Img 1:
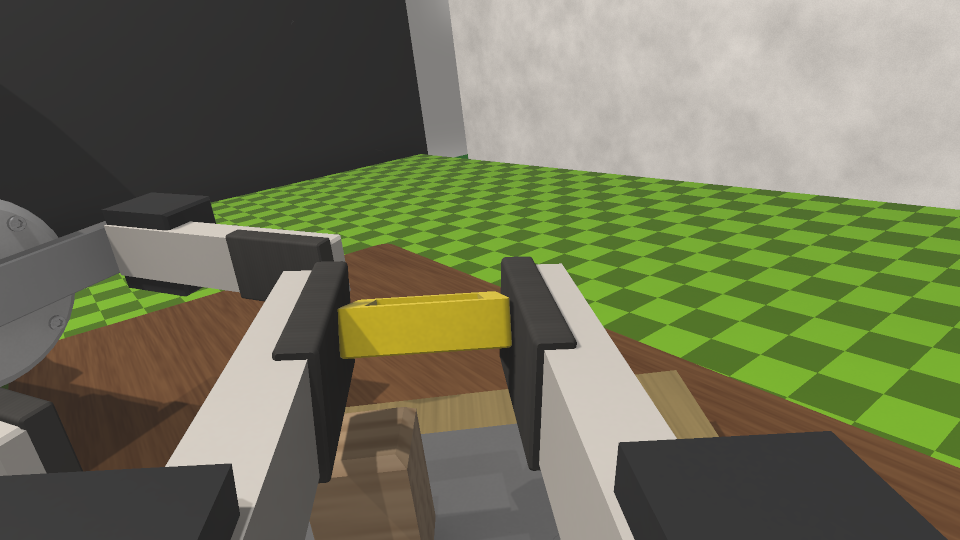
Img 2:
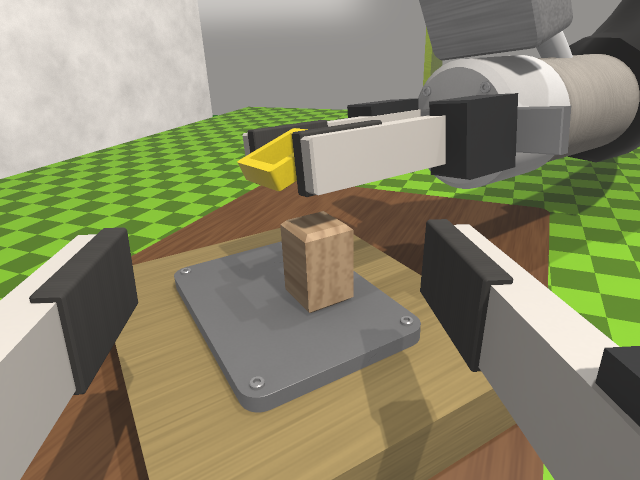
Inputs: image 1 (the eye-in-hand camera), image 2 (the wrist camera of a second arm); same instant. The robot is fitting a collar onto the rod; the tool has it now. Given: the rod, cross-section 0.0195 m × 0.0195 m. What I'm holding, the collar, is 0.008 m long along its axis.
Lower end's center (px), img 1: [428, 342]
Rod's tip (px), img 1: [360, 433]
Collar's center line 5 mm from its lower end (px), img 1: [426, 315]
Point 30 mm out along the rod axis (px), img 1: [328, 289]
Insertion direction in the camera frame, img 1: [0.12, 0.93, 0.34]
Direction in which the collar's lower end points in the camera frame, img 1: [0.06, 1.00, 0.01]
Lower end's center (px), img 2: [291, 166]
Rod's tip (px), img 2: [315, 221]
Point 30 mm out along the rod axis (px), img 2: [312, 139]
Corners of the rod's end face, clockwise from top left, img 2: [287, 219], [323, 211], [345, 224], [307, 234]
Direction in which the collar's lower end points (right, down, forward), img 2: [0.35, 0.80, 0.49]
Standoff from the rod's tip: 17.1 mm
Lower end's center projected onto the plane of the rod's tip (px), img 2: [293, 209]
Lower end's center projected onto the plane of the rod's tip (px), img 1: [441, 421]
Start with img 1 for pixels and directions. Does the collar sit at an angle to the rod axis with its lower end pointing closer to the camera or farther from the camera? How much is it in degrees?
18.3 degrees closer
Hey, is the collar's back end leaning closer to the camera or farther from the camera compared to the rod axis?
Farther
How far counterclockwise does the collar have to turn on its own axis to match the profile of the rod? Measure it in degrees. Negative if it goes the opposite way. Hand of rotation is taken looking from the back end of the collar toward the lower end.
-4.5
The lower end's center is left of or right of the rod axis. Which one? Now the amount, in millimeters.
15.6 mm right
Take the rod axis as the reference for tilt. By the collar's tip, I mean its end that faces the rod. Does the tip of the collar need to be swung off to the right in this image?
Yes.
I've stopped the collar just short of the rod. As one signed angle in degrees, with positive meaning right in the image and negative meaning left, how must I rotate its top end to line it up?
-7.3°
